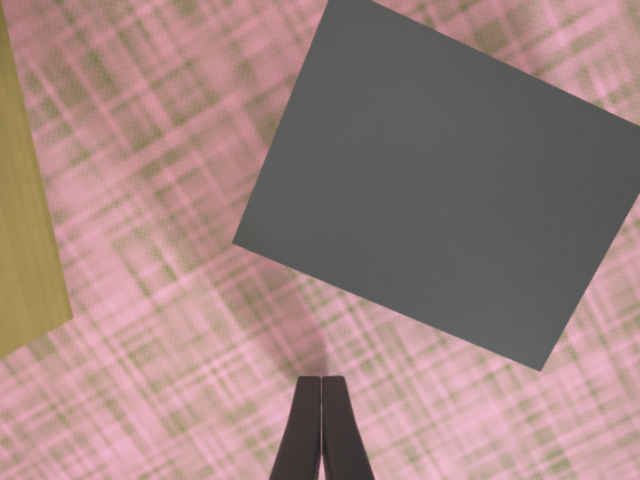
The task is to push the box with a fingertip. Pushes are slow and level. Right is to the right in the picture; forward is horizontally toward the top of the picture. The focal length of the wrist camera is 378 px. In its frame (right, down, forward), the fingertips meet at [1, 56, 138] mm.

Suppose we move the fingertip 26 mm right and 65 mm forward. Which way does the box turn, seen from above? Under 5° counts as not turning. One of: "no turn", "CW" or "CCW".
no turn
